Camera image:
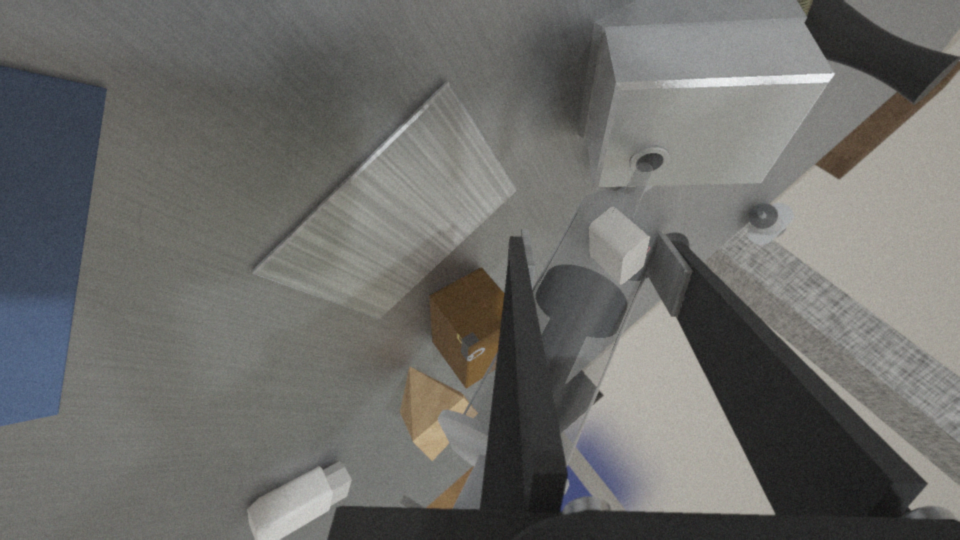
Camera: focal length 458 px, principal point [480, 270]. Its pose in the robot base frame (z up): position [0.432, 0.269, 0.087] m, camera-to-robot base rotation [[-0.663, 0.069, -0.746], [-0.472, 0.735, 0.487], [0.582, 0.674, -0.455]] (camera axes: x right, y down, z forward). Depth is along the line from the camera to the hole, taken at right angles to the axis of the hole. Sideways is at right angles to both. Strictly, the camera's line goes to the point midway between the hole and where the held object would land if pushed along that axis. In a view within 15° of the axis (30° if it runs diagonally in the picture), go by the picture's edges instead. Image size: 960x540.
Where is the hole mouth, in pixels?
[649, 162]

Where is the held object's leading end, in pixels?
[645, 168]

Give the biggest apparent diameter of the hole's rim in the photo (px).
29 px

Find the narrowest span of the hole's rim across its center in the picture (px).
18 px

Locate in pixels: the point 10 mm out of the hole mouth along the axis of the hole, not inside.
[655, 188]

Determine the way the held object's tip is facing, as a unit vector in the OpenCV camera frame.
[0.48, -0.75, 0.45]

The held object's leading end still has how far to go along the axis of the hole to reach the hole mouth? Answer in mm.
3.6 mm

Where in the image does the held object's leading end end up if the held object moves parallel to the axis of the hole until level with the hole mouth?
[643, 159]

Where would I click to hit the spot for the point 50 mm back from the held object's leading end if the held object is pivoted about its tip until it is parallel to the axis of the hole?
[680, 325]

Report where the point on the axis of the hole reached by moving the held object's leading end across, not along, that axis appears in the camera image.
[651, 171]

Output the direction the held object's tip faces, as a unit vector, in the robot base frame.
[-0.70, -0.56, -0.43]

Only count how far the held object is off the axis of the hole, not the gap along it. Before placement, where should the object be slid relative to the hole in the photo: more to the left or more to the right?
It should be slid more to the right.

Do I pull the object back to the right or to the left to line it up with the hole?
right

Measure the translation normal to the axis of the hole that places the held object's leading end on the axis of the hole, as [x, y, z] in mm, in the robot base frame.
[-2.2, -0.1, 1.3]

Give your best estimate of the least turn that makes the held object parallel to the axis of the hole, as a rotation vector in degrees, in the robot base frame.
[17, -22, 1]

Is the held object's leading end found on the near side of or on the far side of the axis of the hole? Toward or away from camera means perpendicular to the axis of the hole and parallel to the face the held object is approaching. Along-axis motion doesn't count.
near side

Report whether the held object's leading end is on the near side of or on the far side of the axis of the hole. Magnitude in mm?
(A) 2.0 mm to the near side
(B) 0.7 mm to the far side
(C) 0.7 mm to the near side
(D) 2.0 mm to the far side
A

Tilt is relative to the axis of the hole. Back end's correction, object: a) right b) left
a

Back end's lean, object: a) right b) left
b
